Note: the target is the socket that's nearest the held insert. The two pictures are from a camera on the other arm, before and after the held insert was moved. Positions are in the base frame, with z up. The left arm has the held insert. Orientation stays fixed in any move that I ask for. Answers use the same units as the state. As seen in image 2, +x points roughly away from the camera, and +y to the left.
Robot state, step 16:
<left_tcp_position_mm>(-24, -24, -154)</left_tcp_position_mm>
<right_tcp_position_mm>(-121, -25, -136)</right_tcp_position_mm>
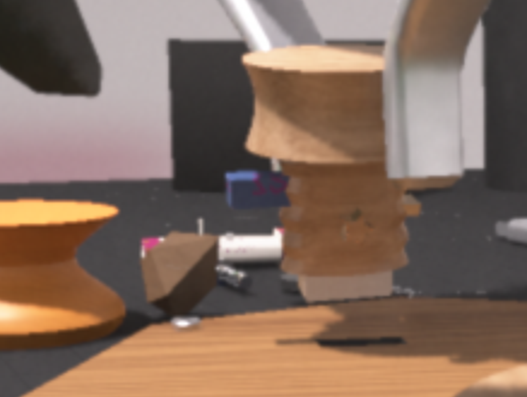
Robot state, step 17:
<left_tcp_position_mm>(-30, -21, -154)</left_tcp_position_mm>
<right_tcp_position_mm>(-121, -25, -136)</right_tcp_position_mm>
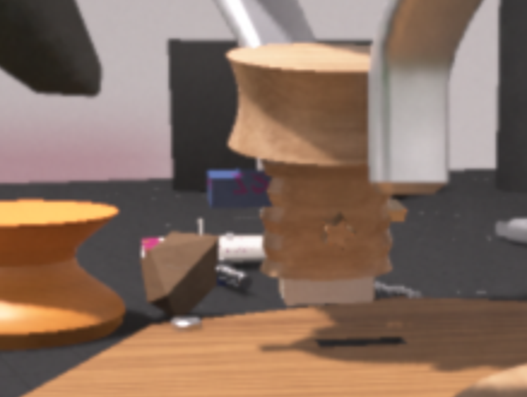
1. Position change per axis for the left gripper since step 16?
(-6, 3, 0)
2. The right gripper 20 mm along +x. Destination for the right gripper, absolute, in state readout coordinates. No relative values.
(-101, -25, -136)
